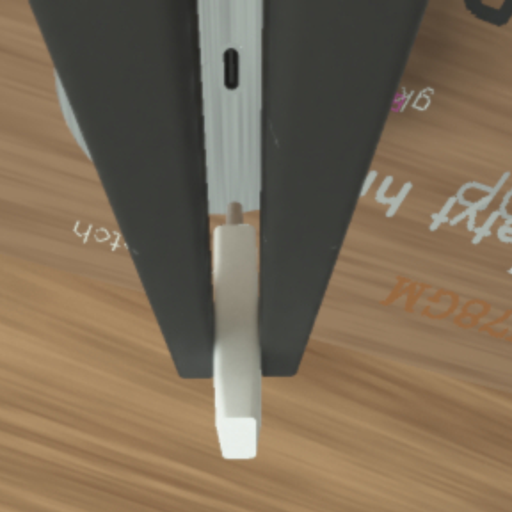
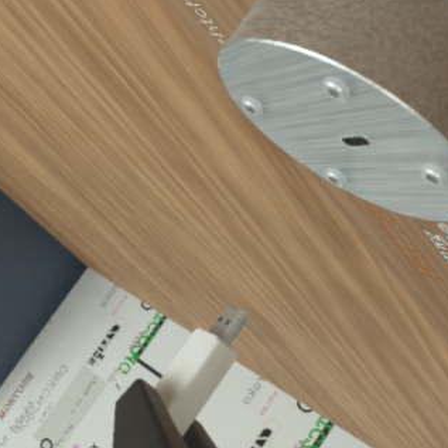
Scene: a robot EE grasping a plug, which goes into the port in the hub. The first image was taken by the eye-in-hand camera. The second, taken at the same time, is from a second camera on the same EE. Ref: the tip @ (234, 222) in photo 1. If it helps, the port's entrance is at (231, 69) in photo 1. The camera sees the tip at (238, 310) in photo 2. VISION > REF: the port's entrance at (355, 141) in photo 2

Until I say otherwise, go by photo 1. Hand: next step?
It's lined up and straight, so slide it straight in.
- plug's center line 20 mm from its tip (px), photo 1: (236, 313)
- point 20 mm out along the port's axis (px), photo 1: (232, 136)
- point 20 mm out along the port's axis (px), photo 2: (300, 220)
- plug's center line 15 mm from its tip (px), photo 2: (194, 374)
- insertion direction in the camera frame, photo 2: [0.60, -0.79, 0.14]
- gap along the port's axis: 42 mm
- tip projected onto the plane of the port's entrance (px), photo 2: (355, 141)
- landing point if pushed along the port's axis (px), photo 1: (231, 69)
